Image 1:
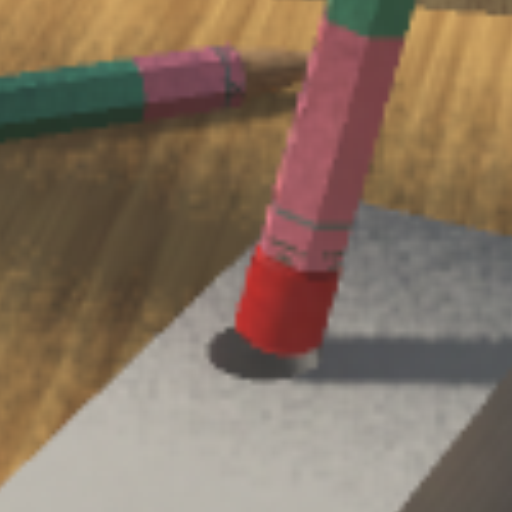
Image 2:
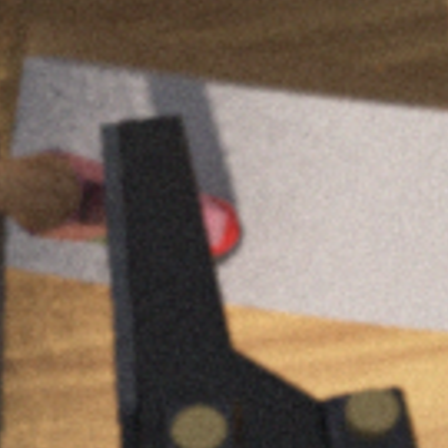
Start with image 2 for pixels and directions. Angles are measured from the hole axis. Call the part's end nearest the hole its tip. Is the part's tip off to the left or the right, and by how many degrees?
The right, 9°
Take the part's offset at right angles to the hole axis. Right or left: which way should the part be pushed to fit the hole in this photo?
It should be pushed to the left.
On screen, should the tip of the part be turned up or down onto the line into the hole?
up
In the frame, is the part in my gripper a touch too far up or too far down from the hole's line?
up
